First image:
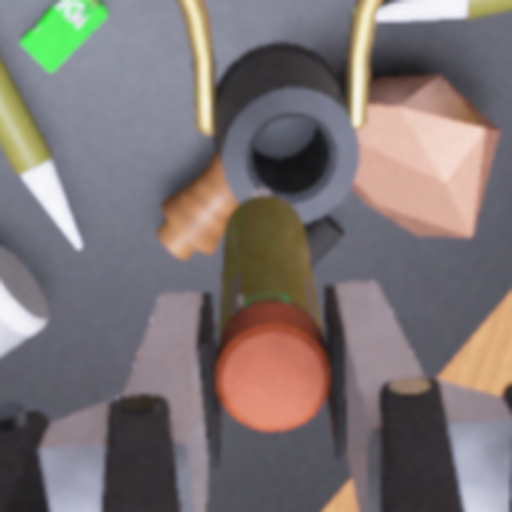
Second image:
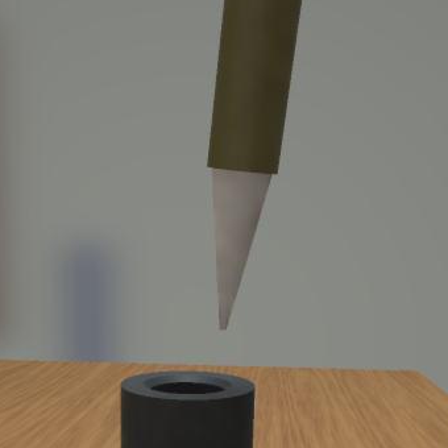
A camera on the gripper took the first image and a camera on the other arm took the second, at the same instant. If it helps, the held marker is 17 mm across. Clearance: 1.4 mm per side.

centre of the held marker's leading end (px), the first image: (261, 190)
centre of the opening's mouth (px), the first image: (291, 159)
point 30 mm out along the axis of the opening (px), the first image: (306, 210)
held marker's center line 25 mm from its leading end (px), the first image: (263, 217)
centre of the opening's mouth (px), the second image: (187, 383)
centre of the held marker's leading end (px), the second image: (222, 329)
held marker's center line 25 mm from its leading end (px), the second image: (234, 233)
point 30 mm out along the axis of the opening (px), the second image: (189, 268)
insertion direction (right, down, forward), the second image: [-0.02, 0.99, 0.15]
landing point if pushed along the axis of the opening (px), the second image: (221, 382)
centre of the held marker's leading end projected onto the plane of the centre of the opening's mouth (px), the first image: (256, 167)
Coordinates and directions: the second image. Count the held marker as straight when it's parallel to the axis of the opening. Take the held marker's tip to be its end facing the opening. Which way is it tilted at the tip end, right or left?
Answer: left
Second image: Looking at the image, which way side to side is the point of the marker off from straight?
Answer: Left
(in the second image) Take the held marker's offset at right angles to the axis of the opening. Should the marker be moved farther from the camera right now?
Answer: No
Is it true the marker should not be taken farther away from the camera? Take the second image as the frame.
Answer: Yes
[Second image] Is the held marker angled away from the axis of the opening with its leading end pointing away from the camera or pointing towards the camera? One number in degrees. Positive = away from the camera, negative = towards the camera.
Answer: 10
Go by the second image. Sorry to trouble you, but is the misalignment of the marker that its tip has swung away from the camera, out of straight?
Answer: Yes
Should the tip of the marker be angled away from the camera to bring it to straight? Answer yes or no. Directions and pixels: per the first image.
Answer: no
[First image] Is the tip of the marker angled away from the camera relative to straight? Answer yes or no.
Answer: yes
